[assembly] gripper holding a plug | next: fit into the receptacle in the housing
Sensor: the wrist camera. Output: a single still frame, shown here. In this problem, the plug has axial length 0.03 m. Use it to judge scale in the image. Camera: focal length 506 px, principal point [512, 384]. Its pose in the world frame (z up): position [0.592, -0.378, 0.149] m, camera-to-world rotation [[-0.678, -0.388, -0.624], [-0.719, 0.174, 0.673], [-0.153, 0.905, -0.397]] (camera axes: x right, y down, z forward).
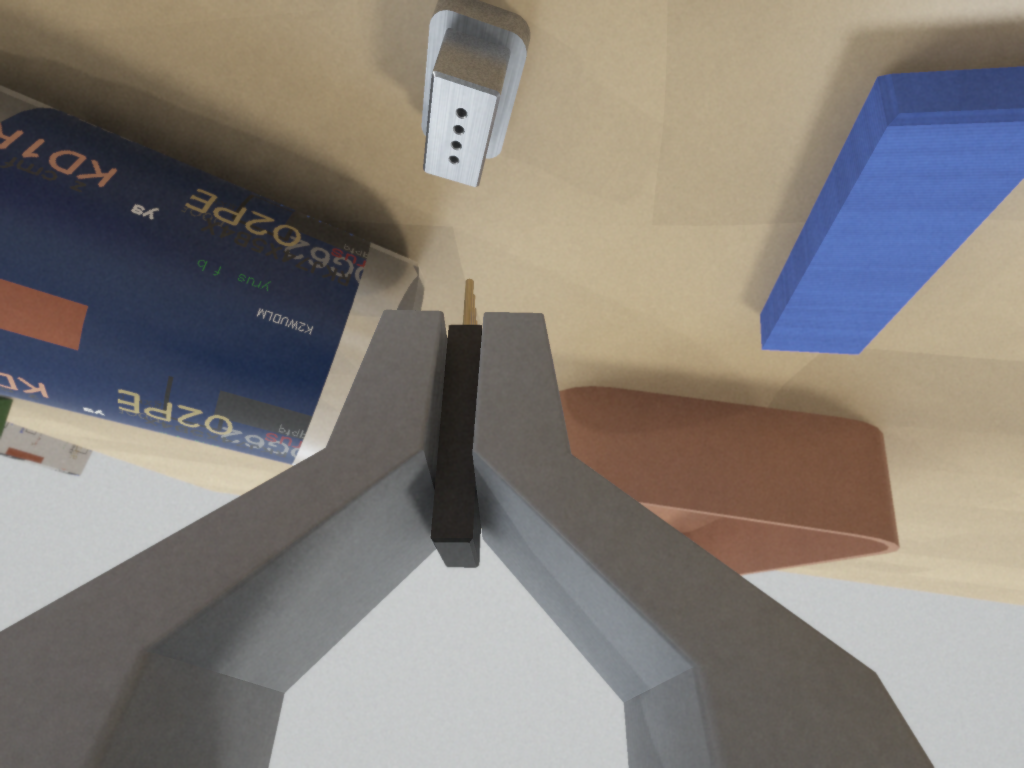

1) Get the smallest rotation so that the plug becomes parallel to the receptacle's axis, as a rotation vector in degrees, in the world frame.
[-11, 1, 0]
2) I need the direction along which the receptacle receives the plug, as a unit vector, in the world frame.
[0.00, 0.00, -1.00]
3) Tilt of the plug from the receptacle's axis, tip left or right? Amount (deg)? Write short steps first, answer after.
Tip at [471, 302]
30 mm back along its center line: [457, 553]
If it were straight, that would be at [416, 555]
The difference has a component of 35.0 px right
At about 10.35 px/mm, that's 35.0 / 10.35 = 3.4 mm
Its tail end leans asin(3.4 / 30) = 7° that way, so its tip points left
So: left, 7°
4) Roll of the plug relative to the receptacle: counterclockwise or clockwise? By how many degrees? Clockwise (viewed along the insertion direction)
counterclockwise, 14°
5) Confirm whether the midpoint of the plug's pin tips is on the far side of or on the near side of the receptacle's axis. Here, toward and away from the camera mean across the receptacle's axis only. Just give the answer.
far side
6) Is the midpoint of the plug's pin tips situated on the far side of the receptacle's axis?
yes
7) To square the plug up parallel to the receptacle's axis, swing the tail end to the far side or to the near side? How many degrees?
far side, 9°
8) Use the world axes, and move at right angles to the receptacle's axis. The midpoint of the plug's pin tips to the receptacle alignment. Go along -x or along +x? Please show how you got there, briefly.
Move right ≈ -6.7 mm, along [-0.84, -0.53, 0.00]
Move to the far side ≈ -3.8 mm, along [-0.53, 0.84, 0.00]
x: -6.7 × -0.84 + -3.8 × -0.53 = 7.6 mm
So: +x
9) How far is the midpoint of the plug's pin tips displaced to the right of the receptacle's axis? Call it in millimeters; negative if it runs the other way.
6.7
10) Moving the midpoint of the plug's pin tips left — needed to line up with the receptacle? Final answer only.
yes
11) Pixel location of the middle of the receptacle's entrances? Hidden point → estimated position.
[457, 137]
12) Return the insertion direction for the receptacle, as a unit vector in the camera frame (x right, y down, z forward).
[0.15, -0.90, 0.40]
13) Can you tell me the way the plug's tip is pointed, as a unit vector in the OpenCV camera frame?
[0.00, -0.86, 0.51]
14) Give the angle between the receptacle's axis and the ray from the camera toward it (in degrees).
43°
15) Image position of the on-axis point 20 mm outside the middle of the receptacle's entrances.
[423, 261]
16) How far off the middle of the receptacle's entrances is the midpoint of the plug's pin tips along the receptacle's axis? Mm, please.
21.4 mm
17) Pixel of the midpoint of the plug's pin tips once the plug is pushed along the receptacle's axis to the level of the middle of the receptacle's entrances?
[500, 174]
